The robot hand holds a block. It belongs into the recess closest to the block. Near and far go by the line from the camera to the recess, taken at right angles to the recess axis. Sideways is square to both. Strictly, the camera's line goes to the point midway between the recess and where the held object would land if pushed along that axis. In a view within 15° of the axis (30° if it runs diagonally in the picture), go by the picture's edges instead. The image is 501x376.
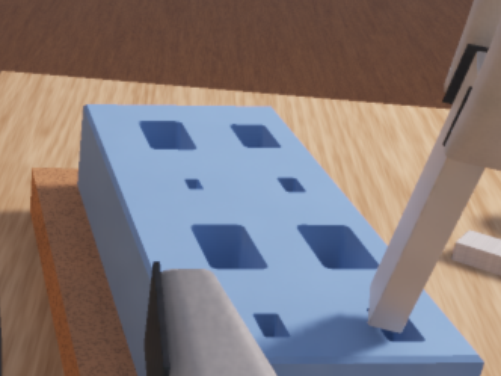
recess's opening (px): [395, 324]
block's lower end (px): [385, 308]
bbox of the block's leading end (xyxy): [367, 283, 402, 334]
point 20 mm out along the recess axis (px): [413, 255]
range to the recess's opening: 29.4 cm
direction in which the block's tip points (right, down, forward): [-0.08, 0.67, 0.74]
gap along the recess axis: 4.7 mm
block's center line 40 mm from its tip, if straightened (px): [422, 162]
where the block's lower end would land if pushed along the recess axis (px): [381, 324]
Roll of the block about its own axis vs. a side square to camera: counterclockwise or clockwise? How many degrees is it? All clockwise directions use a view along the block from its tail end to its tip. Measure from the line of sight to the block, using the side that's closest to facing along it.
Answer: counterclockwise, 15 degrees
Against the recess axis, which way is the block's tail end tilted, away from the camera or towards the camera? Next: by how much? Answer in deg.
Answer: towards, 14 degrees
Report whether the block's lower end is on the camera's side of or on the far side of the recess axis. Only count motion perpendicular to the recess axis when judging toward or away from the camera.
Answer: camera's side
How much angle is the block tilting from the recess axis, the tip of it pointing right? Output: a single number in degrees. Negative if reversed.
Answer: -9
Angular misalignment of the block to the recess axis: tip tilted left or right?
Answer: left
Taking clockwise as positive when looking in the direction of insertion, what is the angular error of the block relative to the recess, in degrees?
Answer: 19°
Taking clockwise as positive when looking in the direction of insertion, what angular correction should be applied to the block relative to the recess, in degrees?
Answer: -19°
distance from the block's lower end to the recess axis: 3.7 mm
